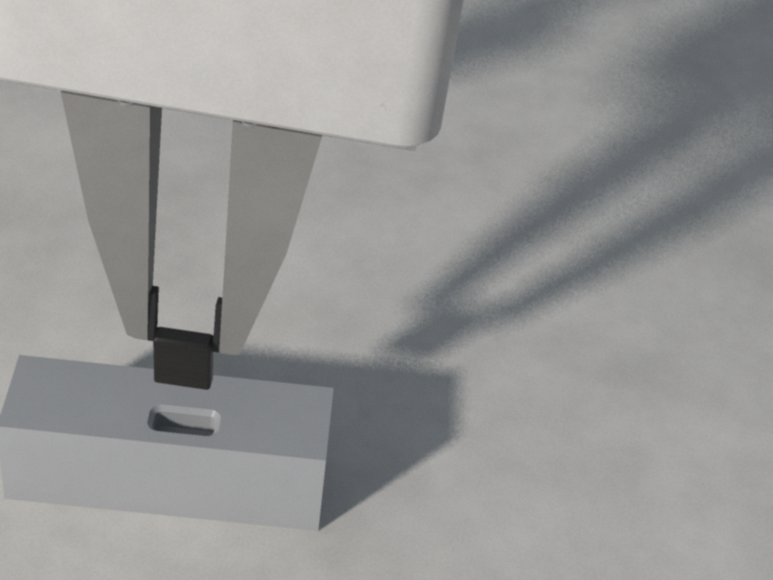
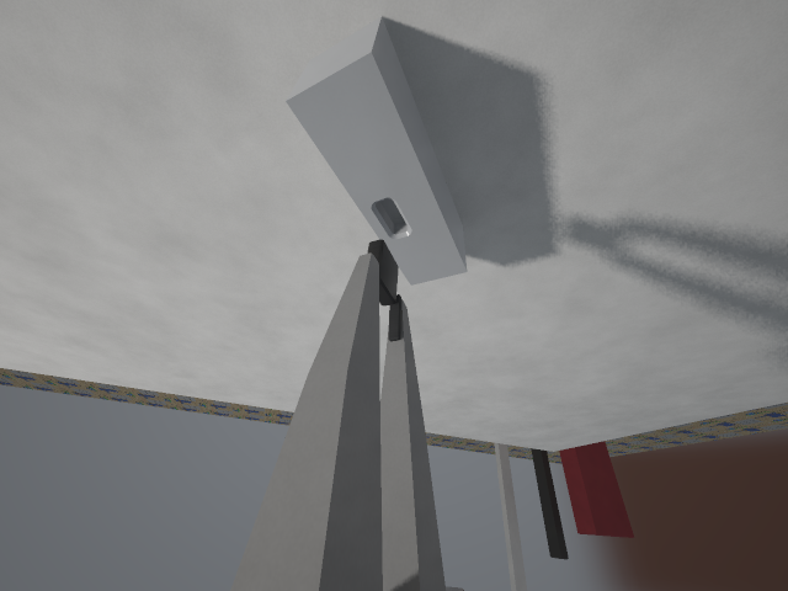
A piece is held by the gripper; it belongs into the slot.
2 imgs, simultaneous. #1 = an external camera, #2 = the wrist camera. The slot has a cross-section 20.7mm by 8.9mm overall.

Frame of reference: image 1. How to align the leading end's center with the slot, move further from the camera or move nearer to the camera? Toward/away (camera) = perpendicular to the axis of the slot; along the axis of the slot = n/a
Further
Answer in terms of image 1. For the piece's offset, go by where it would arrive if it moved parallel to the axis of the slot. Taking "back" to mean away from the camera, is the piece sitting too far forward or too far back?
too far forward
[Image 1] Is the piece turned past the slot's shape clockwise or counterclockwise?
clockwise
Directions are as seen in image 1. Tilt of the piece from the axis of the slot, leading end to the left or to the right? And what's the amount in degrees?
Right, 1°
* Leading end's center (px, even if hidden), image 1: (183, 380)
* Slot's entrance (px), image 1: (184, 420)
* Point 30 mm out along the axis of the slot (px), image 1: (185, 357)
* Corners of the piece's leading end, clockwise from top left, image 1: (159, 371), (210, 378), (207, 389), (156, 382)
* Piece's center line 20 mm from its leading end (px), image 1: (183, 337)
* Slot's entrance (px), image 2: (392, 219)
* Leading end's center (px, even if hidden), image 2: (384, 254)
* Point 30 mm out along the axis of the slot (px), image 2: (387, 268)
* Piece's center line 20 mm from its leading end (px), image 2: (380, 291)
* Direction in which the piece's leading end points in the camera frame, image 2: [0.07, -0.80, 0.60]
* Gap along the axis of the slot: 21.4 mm
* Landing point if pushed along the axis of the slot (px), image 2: (388, 220)
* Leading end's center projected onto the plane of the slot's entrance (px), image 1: (182, 424)
